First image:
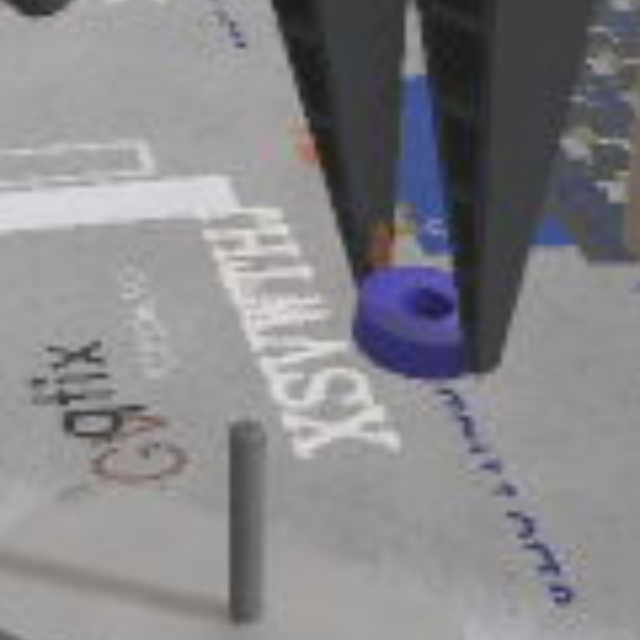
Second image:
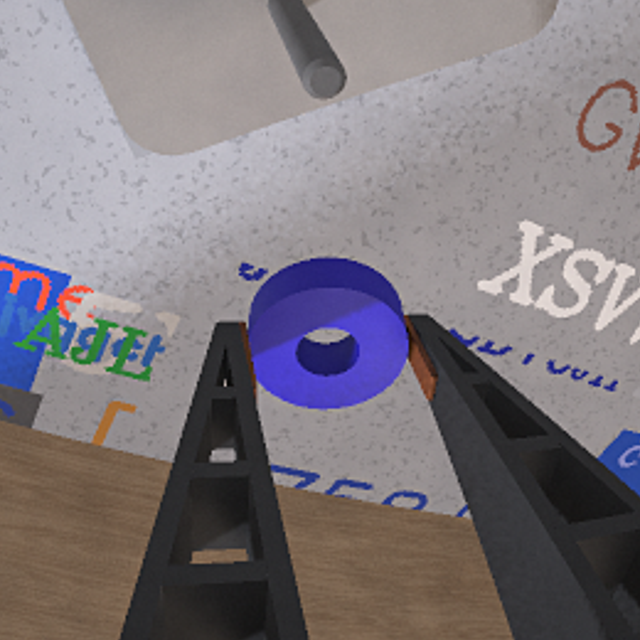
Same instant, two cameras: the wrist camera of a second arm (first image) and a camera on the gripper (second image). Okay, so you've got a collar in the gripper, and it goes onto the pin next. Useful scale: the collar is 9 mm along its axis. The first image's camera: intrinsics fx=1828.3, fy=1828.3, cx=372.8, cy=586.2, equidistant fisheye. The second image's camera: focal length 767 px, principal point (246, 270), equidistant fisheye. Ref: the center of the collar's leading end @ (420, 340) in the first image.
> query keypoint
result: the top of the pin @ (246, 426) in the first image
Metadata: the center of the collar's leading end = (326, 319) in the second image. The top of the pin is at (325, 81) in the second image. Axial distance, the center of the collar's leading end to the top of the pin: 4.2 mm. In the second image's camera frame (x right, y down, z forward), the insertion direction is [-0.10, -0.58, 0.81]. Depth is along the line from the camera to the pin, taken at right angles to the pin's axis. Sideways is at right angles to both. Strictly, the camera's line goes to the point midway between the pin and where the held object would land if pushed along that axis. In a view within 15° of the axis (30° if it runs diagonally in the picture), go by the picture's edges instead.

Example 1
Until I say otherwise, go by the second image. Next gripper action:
Swing the collar's tail end 8 degrees right and 3 degrees away from the camera, pivoting on its leading end. Shift the collar 13 mm right and 41 mm toward the camera. Then push it straight on.
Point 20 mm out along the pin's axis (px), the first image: (247, 330)
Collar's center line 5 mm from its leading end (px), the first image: (424, 319)
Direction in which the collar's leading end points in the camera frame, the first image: [-0.13, 0.73, 0.67]
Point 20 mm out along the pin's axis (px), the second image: (355, 137)
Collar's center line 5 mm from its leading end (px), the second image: (327, 338)
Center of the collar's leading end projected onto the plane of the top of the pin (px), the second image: (321, 305)
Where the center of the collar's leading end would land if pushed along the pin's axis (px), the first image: (419, 359)
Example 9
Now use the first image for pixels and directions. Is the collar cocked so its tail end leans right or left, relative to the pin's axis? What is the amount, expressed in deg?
Right, 5 degrees
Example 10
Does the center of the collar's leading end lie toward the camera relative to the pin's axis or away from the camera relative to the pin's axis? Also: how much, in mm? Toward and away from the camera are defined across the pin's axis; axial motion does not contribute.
Away, 28 mm
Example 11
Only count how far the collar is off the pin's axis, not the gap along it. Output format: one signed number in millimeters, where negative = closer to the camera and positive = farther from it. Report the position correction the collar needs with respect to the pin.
-28
